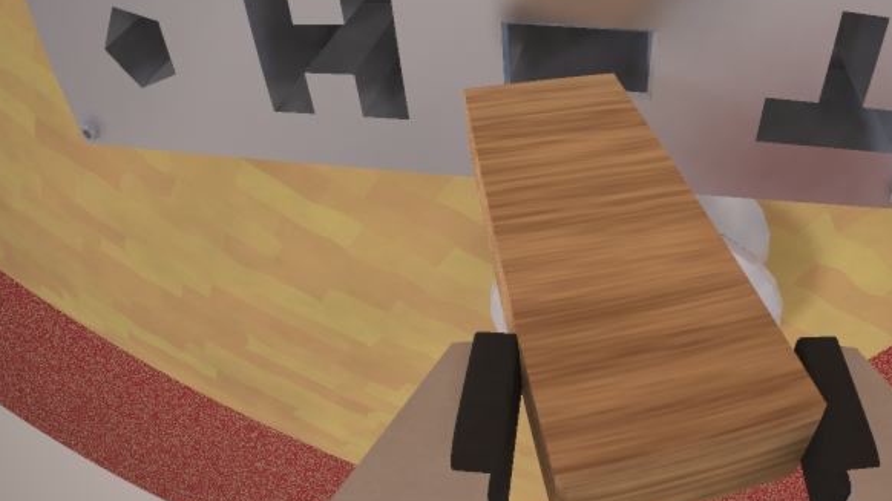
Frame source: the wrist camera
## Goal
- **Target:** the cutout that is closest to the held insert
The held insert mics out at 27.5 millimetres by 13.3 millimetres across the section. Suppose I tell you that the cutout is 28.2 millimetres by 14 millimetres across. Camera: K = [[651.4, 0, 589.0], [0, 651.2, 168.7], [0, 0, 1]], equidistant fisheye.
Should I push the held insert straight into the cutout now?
Not yet. Tilt the held insert's rear end 18° left and 11° farther from the camera, pivoting on its tip. Move the held insert 5.2 mm right and 4.7 mm closer to the camera. Then slide it straight in.
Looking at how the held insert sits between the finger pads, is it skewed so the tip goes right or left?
left
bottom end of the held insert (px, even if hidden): [539, 110]
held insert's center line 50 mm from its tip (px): [617, 299]
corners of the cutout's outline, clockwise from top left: [506, 25], [652, 35], [647, 95], [509, 86]
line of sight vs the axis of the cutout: 32°
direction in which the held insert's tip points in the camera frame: [-0.25, -0.54, 0.80]
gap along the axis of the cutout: 12.4 mm
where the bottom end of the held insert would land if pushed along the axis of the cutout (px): [548, 74]
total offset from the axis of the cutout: 7.0 mm
